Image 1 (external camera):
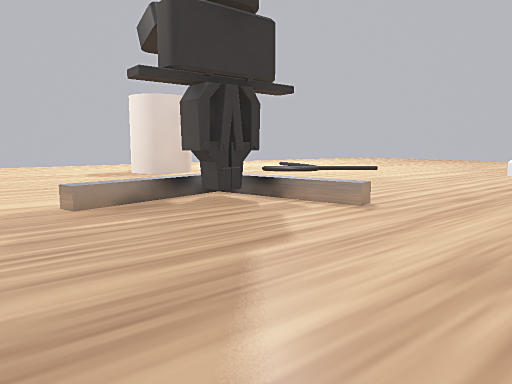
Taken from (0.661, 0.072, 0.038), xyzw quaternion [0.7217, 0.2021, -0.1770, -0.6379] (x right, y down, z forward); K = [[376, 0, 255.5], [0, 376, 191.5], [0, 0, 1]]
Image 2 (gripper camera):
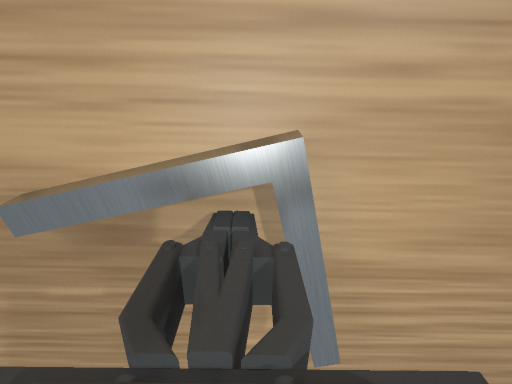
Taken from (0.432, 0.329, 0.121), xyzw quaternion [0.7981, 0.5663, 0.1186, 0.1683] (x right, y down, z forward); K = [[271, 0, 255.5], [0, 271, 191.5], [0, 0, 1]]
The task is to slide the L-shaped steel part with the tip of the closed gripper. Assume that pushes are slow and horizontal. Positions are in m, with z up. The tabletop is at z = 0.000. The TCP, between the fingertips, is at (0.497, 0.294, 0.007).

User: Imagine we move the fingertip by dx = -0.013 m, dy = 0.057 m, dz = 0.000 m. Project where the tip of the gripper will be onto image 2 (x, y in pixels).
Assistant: (343, 174)

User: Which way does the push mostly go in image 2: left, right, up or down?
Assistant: right

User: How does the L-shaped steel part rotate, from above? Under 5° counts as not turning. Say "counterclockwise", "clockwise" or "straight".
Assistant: straight

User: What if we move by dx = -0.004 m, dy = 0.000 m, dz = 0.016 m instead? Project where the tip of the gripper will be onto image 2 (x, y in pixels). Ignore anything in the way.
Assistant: (227, 245)

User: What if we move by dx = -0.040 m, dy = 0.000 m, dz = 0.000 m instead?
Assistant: (201, 160)
